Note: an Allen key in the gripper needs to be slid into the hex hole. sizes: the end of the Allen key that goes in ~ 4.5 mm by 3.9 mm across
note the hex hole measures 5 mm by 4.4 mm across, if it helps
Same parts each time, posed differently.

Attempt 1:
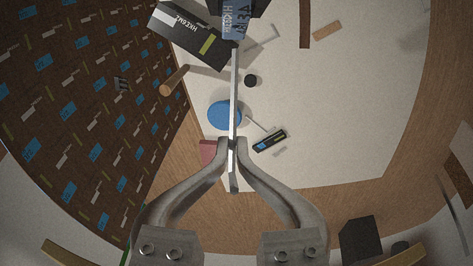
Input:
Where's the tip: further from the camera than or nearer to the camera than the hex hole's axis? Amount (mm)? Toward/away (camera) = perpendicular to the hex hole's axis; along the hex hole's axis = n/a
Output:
0 mm

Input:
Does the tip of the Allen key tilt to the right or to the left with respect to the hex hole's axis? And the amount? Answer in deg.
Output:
0°

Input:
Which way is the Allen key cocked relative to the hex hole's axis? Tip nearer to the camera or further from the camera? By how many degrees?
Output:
0°

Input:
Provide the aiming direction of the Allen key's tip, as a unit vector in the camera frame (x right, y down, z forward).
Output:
[0.03, -1.00, -0.08]

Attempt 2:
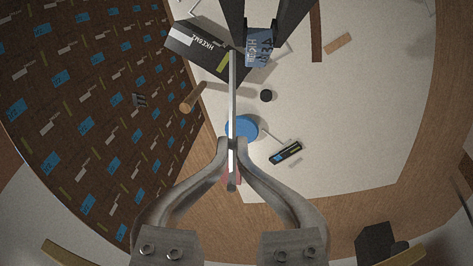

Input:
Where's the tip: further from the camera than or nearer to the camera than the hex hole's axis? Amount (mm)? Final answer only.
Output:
Nearer, 12 mm

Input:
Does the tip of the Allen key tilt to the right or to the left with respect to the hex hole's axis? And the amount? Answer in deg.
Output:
0°

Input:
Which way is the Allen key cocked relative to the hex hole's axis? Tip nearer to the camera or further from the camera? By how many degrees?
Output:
0°

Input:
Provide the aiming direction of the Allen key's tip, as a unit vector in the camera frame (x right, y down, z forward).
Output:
[0.00, -1.00, -0.03]

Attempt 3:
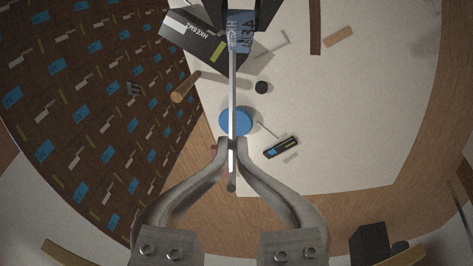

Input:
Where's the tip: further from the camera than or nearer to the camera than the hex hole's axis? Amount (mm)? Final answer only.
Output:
0 mm

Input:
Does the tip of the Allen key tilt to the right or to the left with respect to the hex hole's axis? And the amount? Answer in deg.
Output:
Left, 2°

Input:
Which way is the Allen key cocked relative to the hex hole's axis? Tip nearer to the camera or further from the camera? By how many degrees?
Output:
Further, 2°

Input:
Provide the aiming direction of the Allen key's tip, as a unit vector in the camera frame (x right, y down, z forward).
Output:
[0.00, -1.00, -0.03]

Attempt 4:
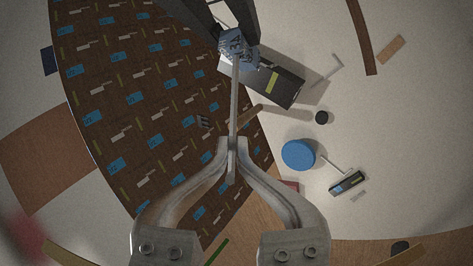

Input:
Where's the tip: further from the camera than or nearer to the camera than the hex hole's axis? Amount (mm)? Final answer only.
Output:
Nearer, 3 mm

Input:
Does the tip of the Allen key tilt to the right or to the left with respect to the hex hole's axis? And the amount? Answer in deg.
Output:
Left, 2°

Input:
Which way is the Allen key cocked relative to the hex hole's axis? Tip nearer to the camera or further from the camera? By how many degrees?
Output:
0°

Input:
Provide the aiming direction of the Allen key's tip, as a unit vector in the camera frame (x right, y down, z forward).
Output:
[0.04, -0.99, 0.12]

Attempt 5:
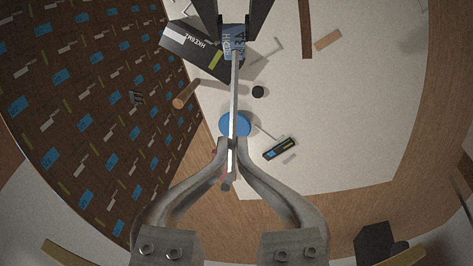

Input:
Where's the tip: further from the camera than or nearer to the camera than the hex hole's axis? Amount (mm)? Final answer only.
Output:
Nearer, 21 mm

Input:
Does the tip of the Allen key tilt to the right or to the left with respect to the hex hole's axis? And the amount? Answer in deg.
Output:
Right, 2°

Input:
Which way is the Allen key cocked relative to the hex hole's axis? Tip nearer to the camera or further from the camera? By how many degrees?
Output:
0°

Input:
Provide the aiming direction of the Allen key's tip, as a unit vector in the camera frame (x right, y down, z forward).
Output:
[0.04, -1.00, -0.02]
